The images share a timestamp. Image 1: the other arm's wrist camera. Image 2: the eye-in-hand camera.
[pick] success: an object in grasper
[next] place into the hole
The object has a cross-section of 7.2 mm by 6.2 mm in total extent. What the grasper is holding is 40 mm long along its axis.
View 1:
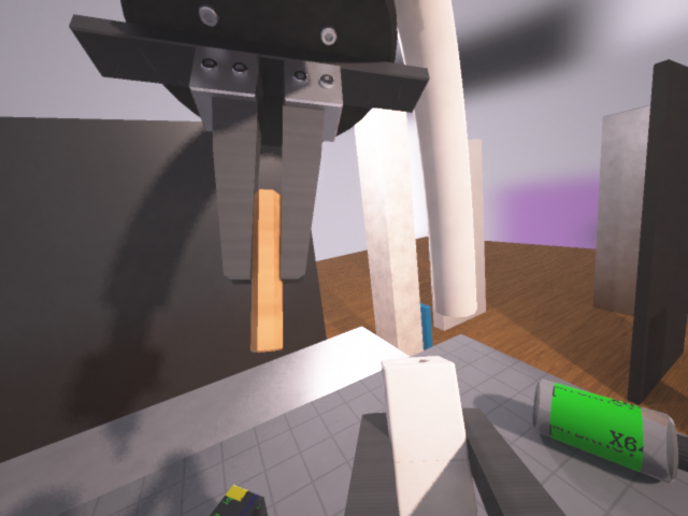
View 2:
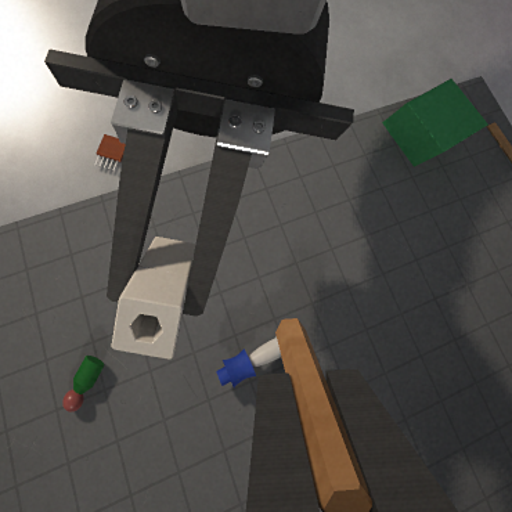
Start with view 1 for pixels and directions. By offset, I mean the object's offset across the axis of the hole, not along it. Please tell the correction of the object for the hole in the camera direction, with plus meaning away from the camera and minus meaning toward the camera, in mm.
+6.4 mm
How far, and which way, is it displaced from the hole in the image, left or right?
35.0 mm left
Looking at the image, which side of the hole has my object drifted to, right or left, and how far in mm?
Left, 35.0 mm
